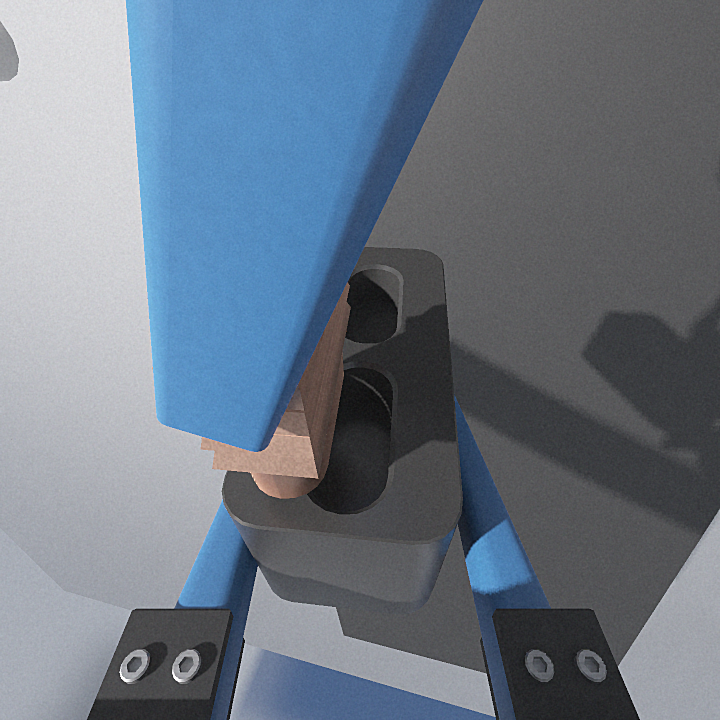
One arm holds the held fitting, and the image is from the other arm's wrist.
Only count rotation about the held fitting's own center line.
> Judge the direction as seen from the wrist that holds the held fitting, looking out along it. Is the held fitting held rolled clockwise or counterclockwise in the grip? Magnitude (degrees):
0.0 degrees

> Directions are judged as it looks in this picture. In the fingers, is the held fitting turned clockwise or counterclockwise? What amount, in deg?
0.0 degrees
